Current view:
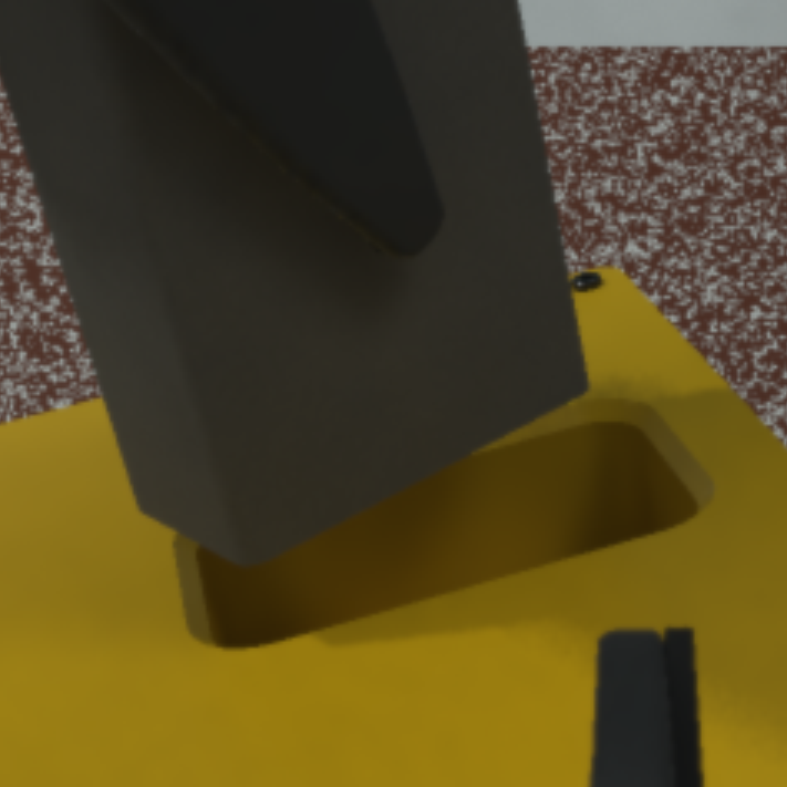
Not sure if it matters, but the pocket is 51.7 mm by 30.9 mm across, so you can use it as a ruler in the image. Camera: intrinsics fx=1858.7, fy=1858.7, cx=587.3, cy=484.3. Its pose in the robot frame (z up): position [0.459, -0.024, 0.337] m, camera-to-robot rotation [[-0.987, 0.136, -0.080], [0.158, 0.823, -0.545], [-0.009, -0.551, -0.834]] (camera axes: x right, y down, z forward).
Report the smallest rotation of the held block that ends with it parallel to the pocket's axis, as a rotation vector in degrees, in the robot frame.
[0, 0, 0]
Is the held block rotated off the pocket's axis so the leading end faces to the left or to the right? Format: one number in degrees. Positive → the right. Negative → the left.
0
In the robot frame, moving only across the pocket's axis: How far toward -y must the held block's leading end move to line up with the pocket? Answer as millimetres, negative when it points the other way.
1.3
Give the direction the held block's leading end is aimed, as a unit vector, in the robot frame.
[-0.08, 0.50, -0.86]
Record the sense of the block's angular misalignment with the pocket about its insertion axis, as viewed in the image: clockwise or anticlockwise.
anticlockwise
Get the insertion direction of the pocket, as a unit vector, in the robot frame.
[-0.08, 0.50, -0.86]
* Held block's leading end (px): (368, 445)
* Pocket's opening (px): (437, 512)
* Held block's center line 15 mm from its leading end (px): (335, 312)
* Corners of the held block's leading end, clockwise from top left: (129, 506), (465, 343), (599, 386), (248, 571)
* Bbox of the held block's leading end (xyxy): [129, 343, 599, 571]
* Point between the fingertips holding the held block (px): (327, 216)
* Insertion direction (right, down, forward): [0.17, 0.87, 0.46]
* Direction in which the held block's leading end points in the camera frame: [0.17, 0.87, 0.46]
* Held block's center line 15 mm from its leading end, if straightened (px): (335, 312)
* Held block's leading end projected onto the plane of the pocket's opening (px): (388, 527)
